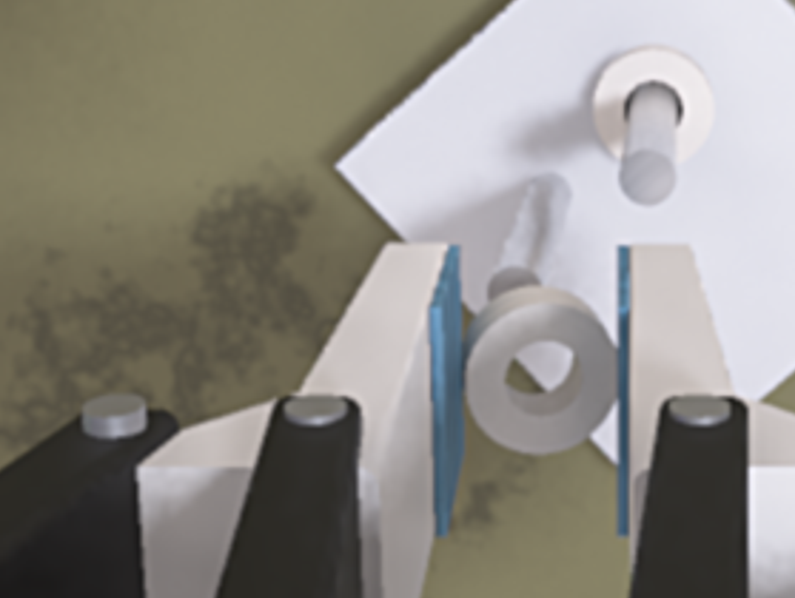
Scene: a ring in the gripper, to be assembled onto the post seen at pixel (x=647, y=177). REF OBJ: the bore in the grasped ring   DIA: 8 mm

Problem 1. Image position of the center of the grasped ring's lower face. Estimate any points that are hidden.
x=534, y=358
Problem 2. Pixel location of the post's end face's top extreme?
x=647, y=149
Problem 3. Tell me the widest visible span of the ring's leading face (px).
153 px
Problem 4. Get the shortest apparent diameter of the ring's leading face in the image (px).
142 px
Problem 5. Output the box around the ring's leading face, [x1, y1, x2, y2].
[459, 285, 609, 429]
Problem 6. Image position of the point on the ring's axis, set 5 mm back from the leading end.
x=541, y=373
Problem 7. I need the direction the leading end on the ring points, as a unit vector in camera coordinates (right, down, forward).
[-0.19, -0.17, 0.97]
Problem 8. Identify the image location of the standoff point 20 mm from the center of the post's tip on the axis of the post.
x=643, y=221
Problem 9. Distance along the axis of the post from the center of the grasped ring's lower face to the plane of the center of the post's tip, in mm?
Can't tell exactly when looking along the axis: roughly 0 to 19 mm. A look from the side would help.
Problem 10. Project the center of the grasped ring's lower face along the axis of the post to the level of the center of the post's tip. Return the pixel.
x=540, y=335
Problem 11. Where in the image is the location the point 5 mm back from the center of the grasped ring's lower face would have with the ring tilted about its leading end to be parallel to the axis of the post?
x=530, y=373
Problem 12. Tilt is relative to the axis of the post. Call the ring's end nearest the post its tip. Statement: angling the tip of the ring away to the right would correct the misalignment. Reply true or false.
true
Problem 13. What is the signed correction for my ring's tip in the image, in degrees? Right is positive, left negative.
13°
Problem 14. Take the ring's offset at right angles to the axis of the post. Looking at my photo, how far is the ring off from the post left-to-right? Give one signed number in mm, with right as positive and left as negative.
-11.7 mm
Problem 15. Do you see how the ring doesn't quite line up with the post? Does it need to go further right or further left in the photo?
It needs to go further right.
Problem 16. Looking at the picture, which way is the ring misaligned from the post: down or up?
Down
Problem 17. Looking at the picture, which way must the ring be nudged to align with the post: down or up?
Up
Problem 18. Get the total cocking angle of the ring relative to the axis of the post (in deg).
13°
